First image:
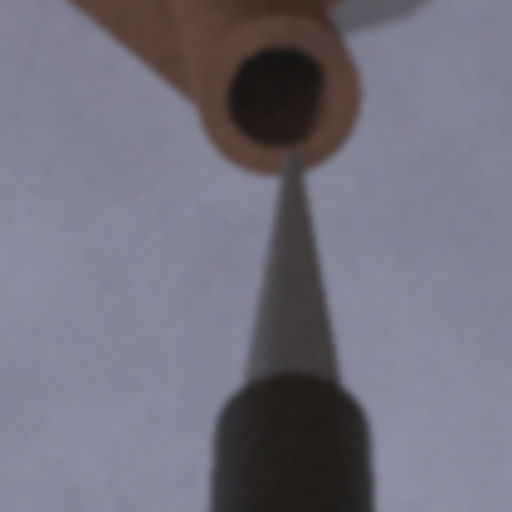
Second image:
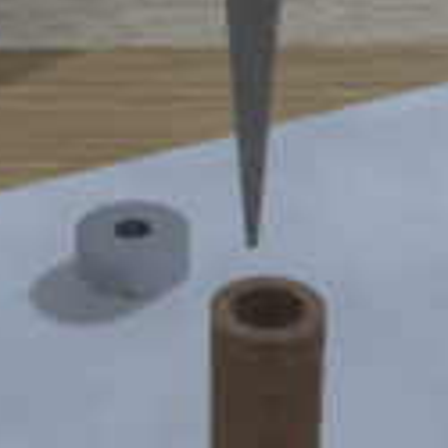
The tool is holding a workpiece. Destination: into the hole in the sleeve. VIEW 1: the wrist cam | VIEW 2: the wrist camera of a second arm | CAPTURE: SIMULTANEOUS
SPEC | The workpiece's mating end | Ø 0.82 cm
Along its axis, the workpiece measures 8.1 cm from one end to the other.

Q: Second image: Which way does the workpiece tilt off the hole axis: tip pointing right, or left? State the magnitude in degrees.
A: Right, 1°
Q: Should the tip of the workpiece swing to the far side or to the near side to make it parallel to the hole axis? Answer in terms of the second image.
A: Far side
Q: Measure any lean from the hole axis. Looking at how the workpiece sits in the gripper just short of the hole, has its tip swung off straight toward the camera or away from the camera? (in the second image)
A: Its tip has swung 12° toward the camera.
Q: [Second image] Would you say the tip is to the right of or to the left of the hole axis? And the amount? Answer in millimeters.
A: Left, 2 mm
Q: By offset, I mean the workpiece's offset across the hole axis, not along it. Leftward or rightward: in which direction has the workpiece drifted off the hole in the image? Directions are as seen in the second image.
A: Leftward
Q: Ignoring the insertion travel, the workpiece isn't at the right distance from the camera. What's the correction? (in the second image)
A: Bring it closer to the camera.
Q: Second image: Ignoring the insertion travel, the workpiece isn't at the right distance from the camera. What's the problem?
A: It's too far from the camera.
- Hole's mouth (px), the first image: [279, 97]
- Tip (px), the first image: [292, 160]
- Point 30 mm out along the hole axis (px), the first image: [321, 207]
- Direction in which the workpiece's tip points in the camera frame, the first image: [0.00, -0.49, 0.87]
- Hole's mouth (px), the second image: [267, 307]
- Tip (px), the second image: [251, 246]
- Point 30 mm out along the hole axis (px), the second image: [272, 108]
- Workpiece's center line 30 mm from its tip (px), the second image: [252, 27]
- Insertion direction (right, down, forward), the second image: [0.01, 0.90, 0.43]
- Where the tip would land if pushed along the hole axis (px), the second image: [251, 296]
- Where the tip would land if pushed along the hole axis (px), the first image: [282, 132]
